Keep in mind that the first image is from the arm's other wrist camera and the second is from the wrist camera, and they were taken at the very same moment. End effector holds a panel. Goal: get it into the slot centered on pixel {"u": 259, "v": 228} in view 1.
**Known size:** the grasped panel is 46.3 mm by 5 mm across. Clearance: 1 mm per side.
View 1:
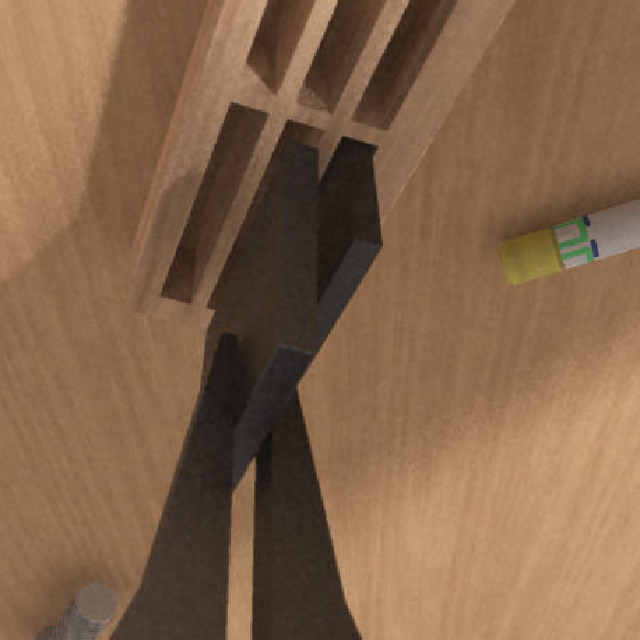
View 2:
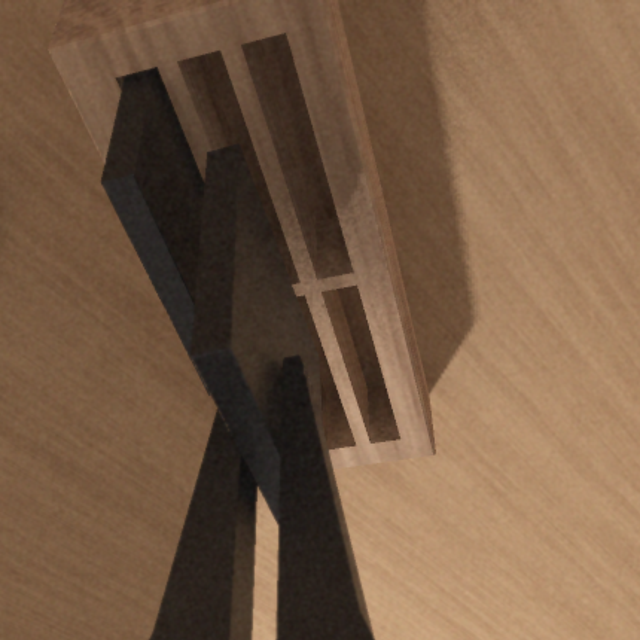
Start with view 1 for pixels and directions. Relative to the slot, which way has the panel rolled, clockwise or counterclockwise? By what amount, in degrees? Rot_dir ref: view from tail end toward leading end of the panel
1° counterclockwise
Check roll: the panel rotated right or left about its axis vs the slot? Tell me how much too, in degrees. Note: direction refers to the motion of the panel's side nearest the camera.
1° left
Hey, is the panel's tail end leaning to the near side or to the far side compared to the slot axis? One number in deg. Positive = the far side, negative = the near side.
+1
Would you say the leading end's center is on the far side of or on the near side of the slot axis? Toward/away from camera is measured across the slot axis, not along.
near side
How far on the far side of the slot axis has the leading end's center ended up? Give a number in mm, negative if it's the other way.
-7
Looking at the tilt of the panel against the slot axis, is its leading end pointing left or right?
right
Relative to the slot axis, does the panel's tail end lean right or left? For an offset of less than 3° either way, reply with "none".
none
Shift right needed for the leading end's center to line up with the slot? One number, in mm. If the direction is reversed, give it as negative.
0
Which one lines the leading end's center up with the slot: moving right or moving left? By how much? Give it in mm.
0 mm
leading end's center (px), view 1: (256, 249)
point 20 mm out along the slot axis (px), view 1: (257, 303)
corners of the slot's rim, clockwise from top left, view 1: (287, 118), (325, 130), (236, 315), (205, 308)
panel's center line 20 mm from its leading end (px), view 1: (249, 334)
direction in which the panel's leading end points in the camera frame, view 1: [0.08, -0.77, 0.63]
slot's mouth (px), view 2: (245, 184)
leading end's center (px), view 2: (269, 265)
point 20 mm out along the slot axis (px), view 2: (240, 263)
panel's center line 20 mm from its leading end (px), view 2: (268, 352)
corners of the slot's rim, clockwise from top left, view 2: (176, 61), (220, 50), (300, 283), (265, 289)
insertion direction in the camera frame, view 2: [0.04, -0.76, 0.64]
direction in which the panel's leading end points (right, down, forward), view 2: [0.02, -0.75, 0.67]
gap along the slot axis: 14 mm
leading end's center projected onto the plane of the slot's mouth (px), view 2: (271, 211)
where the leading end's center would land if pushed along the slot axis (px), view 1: (257, 198)
